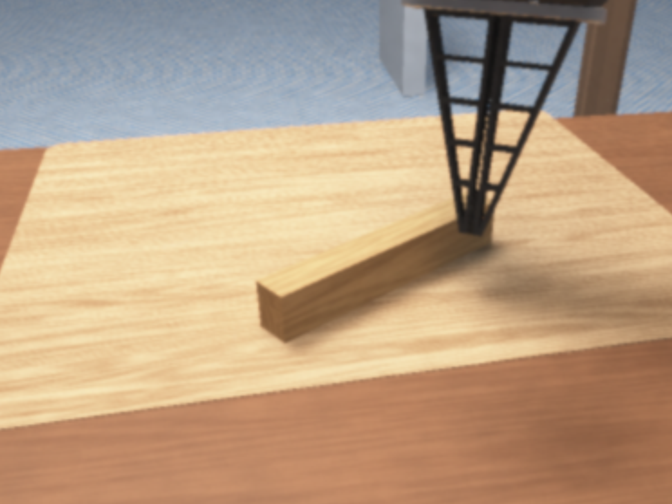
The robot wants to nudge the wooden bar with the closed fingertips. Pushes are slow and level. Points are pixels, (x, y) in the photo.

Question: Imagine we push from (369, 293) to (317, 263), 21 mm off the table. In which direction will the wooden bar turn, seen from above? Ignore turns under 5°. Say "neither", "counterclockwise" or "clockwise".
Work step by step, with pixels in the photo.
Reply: In the photo, it goes mostly left.
The center of mass is at (386, 259). Projected to the push's height, it's at (386, 245).
The push's line passes below the center of mass.
Pushing left, below the center of mass, turns it clockwise.
Answer: clockwise
